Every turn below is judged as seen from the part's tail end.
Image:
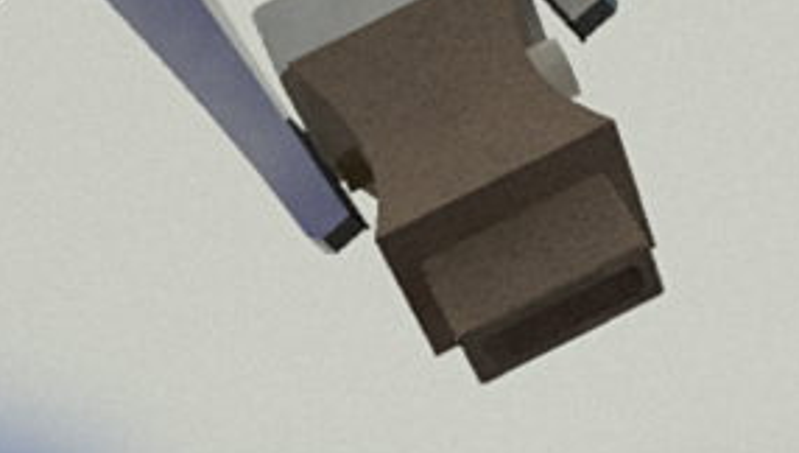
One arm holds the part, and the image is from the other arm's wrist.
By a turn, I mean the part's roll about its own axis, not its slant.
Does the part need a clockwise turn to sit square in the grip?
Yes
